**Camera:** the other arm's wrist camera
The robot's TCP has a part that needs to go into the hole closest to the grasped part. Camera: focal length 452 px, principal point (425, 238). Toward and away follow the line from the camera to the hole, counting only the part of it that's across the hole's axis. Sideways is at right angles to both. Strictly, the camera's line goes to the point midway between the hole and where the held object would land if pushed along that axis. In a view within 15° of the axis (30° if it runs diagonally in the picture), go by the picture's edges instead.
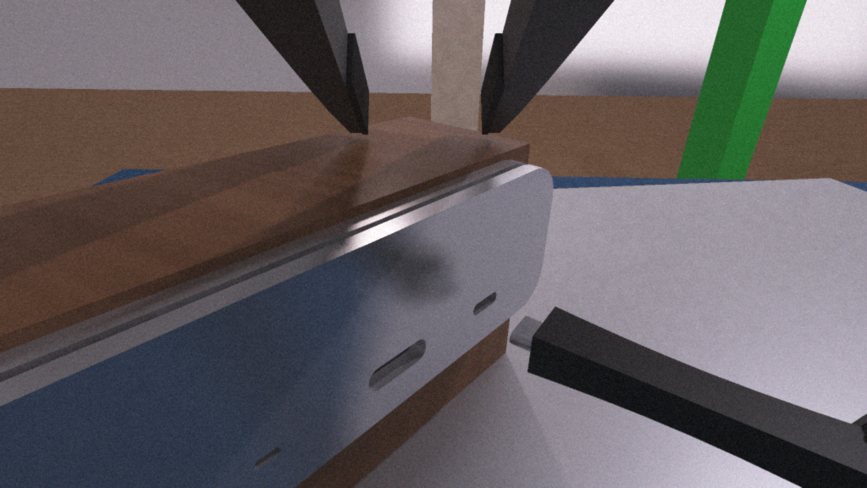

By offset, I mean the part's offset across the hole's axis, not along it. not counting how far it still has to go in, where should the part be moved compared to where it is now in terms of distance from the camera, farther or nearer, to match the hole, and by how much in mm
farther, 1.6 mm
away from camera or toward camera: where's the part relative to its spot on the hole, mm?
toward camera, 1.6 mm
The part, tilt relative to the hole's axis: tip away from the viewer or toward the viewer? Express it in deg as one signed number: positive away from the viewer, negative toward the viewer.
-6
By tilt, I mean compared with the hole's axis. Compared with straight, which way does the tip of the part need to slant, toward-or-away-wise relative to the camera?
Away from the camera
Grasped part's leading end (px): (518, 328)
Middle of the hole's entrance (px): (485, 303)
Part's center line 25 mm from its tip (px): (628, 374)
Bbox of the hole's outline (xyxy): [473, 291, 496, 315]
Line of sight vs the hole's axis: 63°
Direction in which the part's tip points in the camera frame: [-0.81, -0.28, 0.51]
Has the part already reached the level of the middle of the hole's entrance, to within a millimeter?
No
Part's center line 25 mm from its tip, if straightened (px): (623, 383)
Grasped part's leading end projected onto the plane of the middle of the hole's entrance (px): (479, 308)
